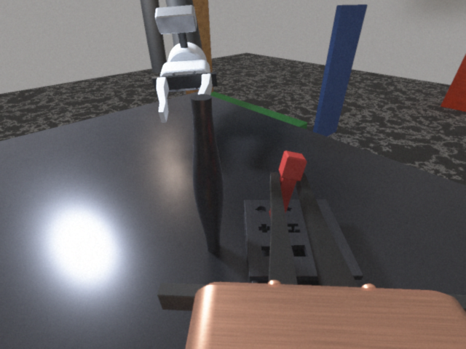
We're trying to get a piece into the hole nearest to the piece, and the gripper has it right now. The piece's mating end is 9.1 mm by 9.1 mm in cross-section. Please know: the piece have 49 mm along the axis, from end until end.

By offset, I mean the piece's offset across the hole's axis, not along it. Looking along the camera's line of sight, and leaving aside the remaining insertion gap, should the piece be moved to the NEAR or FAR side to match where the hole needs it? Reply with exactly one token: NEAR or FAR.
FAR
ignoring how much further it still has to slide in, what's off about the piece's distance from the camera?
it's too close
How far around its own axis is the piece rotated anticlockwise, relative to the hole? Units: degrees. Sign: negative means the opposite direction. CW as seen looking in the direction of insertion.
-3
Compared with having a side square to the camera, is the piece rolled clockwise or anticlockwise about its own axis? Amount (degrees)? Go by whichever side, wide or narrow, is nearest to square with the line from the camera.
17° anticlockwise
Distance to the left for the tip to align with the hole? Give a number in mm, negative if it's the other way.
+3.0
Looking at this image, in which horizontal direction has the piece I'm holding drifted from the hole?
To the right.
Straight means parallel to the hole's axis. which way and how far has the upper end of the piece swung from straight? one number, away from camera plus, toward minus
+13°
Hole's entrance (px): (267, 251)
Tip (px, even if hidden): (275, 217)
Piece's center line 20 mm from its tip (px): (283, 193)
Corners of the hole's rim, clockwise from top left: (261, 246), (273, 246), (274, 256), (262, 256)
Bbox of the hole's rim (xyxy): [261, 246, 274, 256]
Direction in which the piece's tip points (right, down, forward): [-0.19, 0.89, 0.41]
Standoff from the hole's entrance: 43.6 mm
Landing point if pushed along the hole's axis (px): (271, 255)
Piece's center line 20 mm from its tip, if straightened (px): (278, 196)
